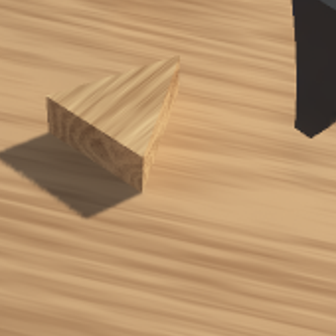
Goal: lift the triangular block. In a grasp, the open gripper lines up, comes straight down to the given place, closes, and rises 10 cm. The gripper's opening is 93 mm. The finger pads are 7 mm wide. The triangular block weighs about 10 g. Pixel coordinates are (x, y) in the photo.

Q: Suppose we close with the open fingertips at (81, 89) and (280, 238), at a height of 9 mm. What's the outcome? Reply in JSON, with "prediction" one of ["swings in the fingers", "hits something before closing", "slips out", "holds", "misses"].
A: {"prediction": "holds"}
